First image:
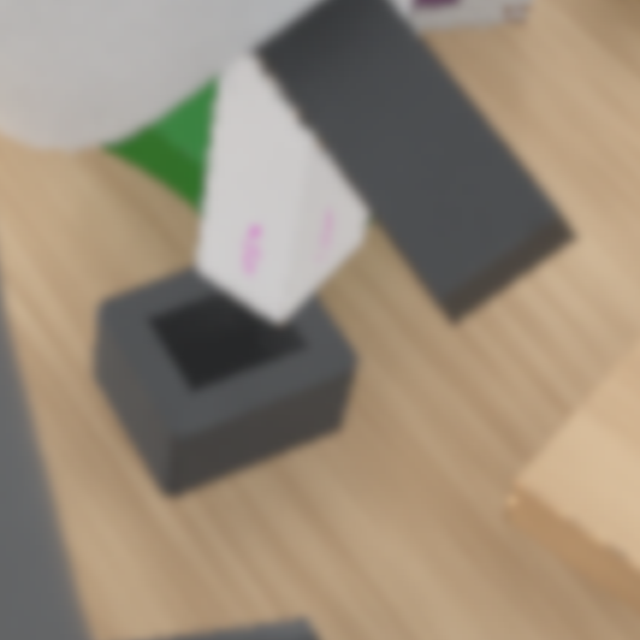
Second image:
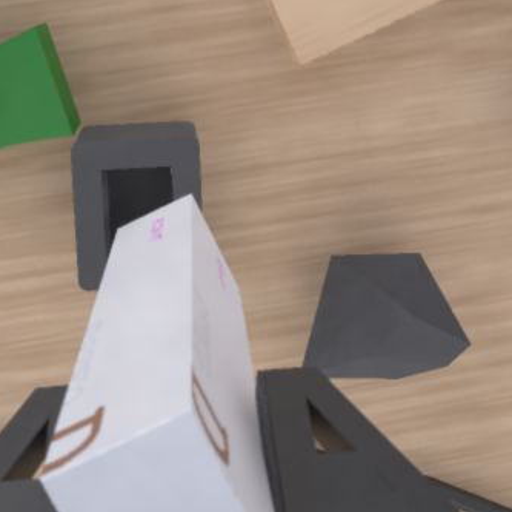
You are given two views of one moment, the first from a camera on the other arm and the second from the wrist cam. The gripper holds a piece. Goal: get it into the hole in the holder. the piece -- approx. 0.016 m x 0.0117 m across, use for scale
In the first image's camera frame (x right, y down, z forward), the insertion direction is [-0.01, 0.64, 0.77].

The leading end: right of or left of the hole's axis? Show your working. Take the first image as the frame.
Leading end at [279, 255], hole at [227, 332]
Gap along the axis ≈ 23.7 mm
Pushed straight in, it lands at [257, 370]
Its miss has a component of 36.6 px right
Scale that way ≈ 8.09 px/mm
Offset = 36.6 / 8.09 = 4.5 mm
=> Right

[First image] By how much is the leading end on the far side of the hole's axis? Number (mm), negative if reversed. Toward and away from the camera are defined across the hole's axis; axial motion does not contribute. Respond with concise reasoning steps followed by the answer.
The first image: leading end at [279, 255], hole at [227, 332]
The second image: leading end at [179, 259], hole at [138, 214]
Let g be the gap along the axis, d the offset away from the first image's camera, and s the offset to the right in the first image
s ≈ 4.5 mm
In the first image it looks 9.8 mm out along the axis: 0.58 g + 0.81 d - 0.01 s = 9.8
In the second image it looks 5.9 mm out along the axis: 0.31 g - 0.47 d - 0.83 s = 5.9
Solving: g = 23.7 mm, d = -4.8 mm
=> -4.8

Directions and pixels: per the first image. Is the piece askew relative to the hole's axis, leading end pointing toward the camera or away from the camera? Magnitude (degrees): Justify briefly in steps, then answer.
If it were straight, the piece would be seen about 38° from end-on
It's seen about 40° from end-on
Its rear end leans 40 - 38 = 2° away from the camera, so its leading end points toward the camera
=> Toward, 2°

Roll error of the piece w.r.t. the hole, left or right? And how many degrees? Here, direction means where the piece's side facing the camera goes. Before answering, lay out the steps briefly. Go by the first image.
Across its leading end, its midline runs from [239, 230] to [320, 282]
Matched to the hole, that would run from [254, 220] to [305, 291]
So it's rolled about 24° right
=> Right, 24°

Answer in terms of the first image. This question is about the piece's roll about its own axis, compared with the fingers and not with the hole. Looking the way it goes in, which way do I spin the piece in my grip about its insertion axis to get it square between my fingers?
Clockwise
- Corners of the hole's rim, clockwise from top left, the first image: [145, 318], [260, 274], [309, 347], [191, 393]
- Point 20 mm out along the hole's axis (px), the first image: [243, 236]
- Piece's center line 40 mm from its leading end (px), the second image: [171, 425]
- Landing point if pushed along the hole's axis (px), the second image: [175, 208]
